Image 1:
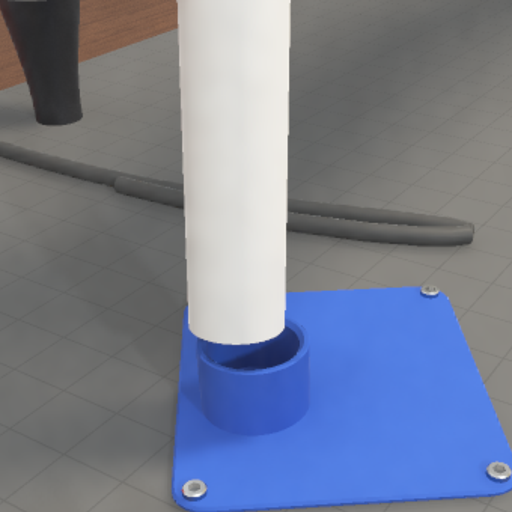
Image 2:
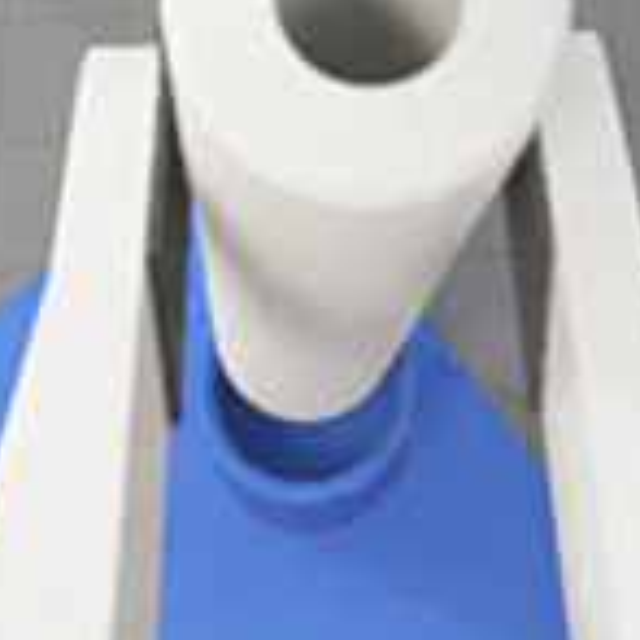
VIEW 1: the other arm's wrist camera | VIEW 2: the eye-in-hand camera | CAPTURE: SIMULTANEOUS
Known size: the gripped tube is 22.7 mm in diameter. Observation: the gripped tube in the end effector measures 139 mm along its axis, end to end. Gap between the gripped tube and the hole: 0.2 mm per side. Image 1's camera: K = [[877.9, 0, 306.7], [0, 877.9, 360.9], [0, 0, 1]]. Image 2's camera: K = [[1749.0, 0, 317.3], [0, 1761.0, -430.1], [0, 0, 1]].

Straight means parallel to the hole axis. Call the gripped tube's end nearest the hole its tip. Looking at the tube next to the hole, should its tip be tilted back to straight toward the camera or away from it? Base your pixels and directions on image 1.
Its tip should be tilted back away from the camera.
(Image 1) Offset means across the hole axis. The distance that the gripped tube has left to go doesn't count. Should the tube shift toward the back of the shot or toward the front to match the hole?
Toward the back
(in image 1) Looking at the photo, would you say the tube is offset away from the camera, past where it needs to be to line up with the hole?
No
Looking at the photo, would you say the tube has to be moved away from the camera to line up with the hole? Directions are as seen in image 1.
Yes
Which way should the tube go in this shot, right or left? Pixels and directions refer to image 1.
It should go right.
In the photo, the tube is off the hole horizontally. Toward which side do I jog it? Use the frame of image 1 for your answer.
The right side
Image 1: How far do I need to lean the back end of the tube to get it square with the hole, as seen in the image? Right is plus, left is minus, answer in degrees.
-3°
